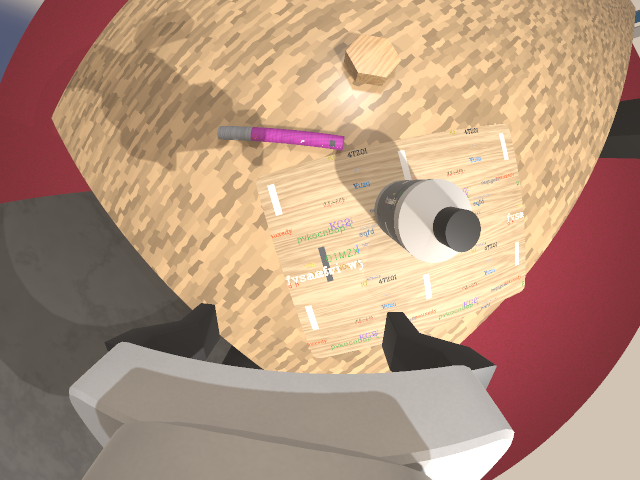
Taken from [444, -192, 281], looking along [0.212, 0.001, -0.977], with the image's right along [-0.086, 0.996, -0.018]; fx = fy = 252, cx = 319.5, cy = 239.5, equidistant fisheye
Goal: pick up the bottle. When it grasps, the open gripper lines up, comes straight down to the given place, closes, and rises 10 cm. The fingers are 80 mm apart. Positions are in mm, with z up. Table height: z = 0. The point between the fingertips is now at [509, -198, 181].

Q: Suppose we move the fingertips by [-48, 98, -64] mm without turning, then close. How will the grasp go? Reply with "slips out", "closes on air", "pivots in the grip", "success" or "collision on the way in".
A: success
